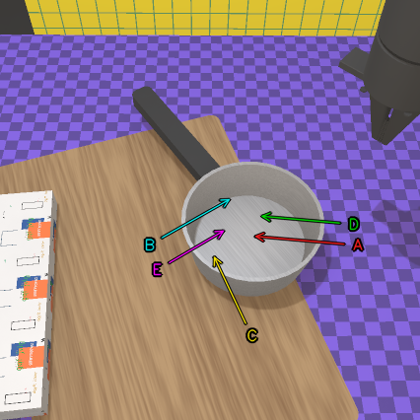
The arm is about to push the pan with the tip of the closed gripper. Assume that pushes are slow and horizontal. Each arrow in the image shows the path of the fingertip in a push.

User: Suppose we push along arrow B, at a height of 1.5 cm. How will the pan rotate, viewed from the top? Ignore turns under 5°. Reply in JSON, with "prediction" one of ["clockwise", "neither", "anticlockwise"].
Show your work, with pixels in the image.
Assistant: The push goes from [161, 237] to [229, 199].
In the image, it goes mostly right.
The center of mass is at [242, 224].
The push's line passes above the center of mass.
Pushing right, above the center of mass, turns it clockwise.
Answer: {"prediction": "clockwise"}
